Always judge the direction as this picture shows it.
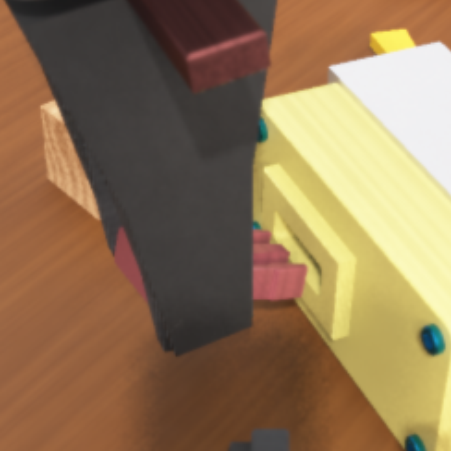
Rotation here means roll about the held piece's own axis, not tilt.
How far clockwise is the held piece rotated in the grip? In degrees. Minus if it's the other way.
-11
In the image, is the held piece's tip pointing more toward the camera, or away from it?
away
